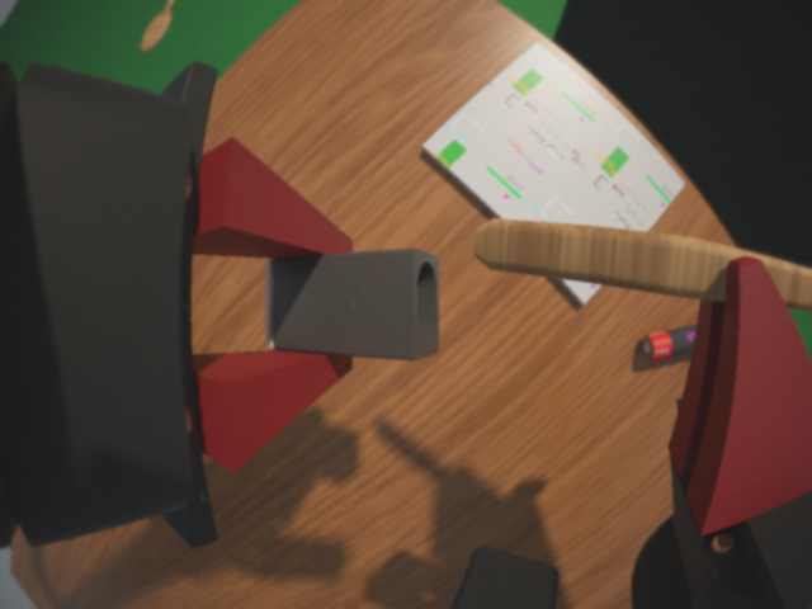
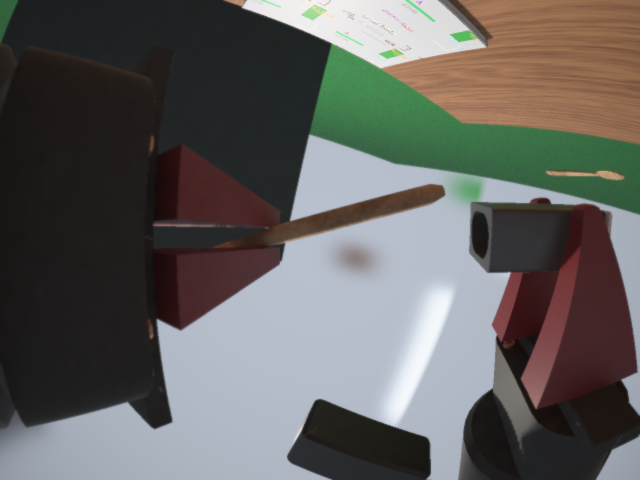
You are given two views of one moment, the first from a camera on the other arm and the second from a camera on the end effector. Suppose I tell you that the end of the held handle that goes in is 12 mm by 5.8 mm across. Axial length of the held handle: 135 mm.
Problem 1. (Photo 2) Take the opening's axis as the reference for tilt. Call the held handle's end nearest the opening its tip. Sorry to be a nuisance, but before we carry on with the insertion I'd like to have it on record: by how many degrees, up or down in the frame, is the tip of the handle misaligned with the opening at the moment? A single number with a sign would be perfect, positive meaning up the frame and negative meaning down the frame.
+14°
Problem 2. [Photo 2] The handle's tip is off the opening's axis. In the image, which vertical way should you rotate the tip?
Down
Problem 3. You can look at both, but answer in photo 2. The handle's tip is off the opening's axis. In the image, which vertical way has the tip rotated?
Up
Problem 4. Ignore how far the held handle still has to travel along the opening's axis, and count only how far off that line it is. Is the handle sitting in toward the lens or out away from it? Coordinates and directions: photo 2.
out
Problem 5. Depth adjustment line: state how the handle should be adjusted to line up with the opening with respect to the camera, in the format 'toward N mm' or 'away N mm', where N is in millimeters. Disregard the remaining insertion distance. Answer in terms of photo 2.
toward 13.4 mm
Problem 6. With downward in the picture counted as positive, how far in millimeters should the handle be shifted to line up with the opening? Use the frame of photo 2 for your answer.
+12.3 mm
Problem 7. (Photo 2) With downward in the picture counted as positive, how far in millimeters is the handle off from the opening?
-12.3 mm
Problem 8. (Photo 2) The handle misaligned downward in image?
No
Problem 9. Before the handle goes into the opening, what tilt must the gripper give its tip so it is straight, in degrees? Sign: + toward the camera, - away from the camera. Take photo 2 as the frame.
+8°
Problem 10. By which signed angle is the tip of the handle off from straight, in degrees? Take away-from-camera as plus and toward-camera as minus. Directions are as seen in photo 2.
+8°
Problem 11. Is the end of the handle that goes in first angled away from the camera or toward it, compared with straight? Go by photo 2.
away
